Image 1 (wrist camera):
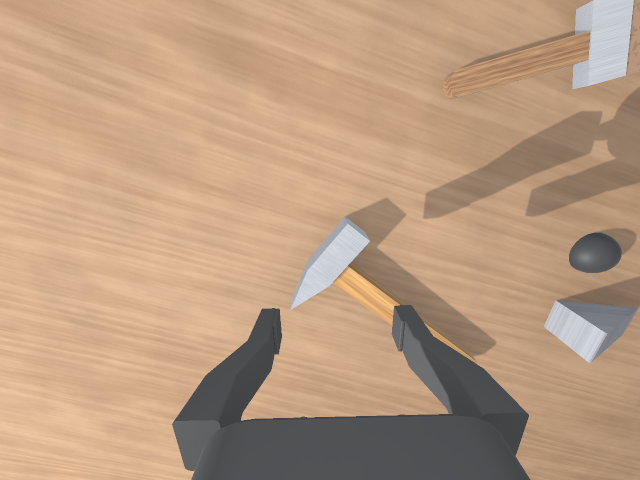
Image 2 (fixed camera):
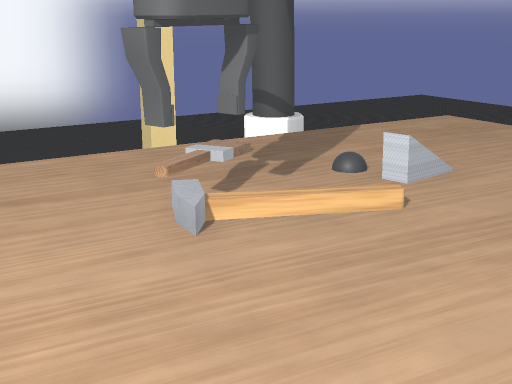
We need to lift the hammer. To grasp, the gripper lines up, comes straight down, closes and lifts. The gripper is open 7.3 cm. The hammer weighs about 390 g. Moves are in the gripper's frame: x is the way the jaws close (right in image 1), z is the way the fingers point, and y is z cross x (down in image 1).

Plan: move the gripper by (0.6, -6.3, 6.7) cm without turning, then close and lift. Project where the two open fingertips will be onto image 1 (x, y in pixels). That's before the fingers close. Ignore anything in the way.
(293, 205) and (383, 203)

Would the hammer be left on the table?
Yes.

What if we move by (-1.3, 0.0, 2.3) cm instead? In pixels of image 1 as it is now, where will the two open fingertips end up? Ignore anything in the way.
(267, 303) and (366, 301)

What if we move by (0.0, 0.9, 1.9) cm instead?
(285, 316) and (384, 313)

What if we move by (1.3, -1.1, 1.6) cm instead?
(301, 294) and (406, 292)

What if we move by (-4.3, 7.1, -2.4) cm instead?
(219, 437) and (330, 434)
